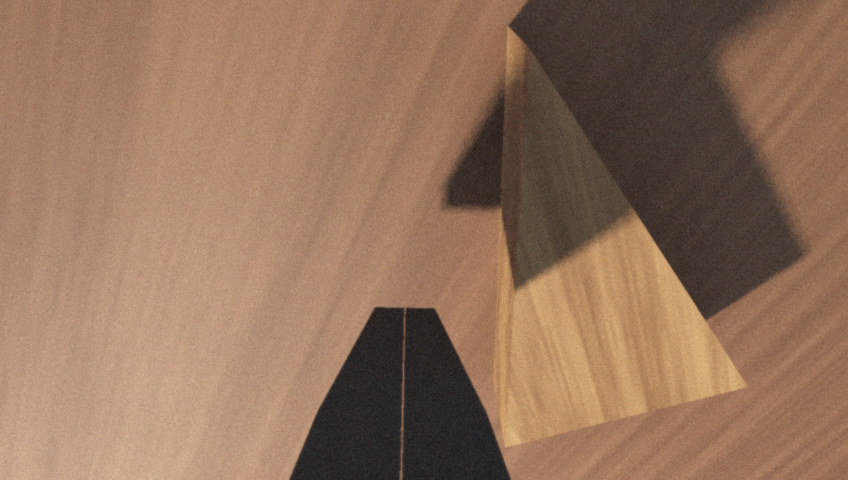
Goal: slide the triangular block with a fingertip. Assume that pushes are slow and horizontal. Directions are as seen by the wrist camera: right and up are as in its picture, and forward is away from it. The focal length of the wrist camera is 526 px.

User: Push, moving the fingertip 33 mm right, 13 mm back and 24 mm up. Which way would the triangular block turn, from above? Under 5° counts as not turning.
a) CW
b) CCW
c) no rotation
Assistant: a
